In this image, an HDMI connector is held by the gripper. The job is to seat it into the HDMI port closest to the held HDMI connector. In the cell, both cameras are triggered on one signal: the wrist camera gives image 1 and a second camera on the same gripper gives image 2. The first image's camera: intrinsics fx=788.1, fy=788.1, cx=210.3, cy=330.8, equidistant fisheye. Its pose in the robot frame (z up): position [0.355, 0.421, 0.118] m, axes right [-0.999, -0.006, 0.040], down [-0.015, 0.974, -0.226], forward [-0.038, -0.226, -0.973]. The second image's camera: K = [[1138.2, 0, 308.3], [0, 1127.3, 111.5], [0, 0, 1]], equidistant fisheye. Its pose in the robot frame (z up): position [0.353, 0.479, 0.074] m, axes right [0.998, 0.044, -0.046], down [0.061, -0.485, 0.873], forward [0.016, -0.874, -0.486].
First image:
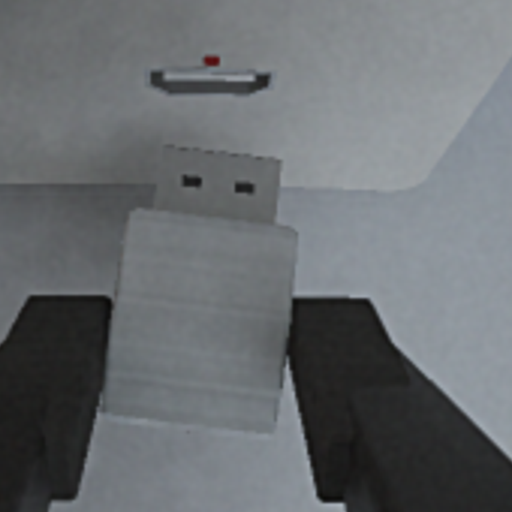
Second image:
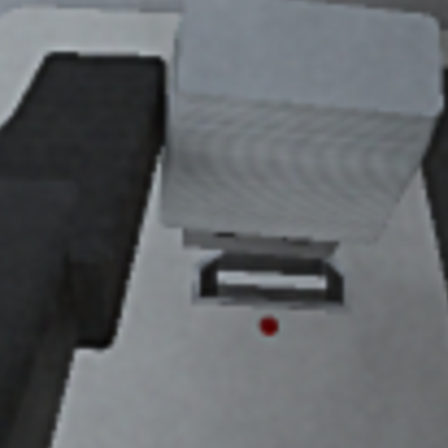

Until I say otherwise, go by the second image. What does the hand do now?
Swing the HDMI connector's rear end 6.7° to the left, pivoting on its tip. Move the HDMI connector 1.5 mm to the right and 0.6 mm nearer to the camera. Then push it straight in.

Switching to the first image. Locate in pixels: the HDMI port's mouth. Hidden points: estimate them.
[209, 82]

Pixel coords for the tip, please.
[222, 159]

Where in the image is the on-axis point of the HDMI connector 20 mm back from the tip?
[201, 321]

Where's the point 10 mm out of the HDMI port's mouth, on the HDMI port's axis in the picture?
[209, 154]

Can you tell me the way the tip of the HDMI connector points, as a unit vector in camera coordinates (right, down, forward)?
[0.12, -0.97, 0.21]

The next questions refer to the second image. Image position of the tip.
[257, 232]

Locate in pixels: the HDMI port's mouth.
[272, 277]

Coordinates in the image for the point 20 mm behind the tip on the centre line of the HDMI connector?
[288, 133]

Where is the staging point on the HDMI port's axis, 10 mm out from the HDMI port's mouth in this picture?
[273, 240]

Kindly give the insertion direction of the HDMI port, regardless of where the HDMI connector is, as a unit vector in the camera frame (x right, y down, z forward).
[-0.04, 0.48, 0.87]

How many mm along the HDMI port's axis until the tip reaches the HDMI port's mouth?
10.4 mm

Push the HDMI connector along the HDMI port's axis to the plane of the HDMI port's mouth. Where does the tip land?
[257, 271]

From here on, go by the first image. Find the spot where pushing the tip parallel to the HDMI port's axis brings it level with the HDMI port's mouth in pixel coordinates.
[222, 85]
